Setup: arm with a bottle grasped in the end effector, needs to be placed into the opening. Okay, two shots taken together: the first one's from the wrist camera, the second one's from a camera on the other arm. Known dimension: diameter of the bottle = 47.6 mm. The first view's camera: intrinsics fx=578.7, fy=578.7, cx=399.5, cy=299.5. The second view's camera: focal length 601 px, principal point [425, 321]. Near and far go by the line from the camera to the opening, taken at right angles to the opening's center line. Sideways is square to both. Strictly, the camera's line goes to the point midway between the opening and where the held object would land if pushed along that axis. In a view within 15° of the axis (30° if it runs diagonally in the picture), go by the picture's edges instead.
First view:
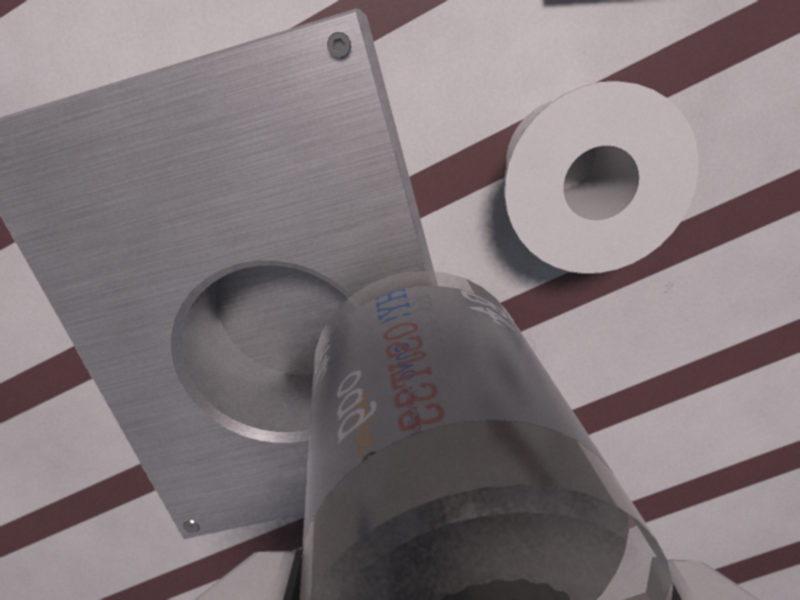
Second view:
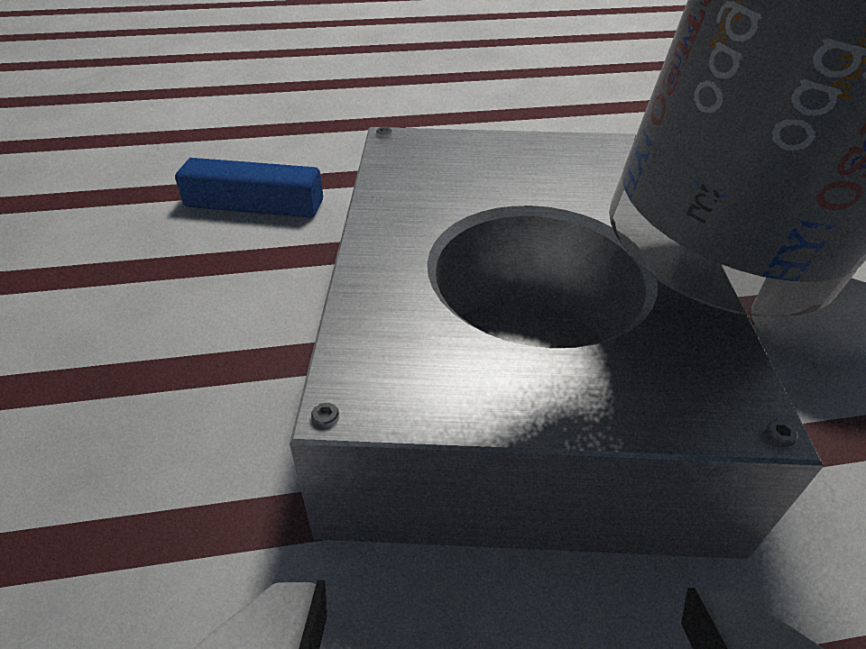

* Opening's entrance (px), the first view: [275, 358]
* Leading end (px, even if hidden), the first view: [417, 363]
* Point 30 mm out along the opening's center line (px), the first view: [247, 430]
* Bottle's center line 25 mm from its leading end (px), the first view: [434, 428]
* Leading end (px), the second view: [717, 244]
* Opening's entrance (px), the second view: [540, 267]
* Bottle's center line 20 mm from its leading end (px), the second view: [764, 160]
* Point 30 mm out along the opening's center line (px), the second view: [561, 147]
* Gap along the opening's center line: 11.2 mm
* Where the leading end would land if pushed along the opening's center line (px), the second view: [700, 284]
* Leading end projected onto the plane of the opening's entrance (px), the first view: [416, 340]
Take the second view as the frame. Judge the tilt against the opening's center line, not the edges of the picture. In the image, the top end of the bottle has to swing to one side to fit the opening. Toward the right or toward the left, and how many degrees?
Toward the left, 5.9°
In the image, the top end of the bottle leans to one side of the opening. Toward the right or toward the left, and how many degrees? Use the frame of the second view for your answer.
Toward the right, 5.9°
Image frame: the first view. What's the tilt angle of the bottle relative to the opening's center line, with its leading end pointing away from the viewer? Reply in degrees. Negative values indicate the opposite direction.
1.1
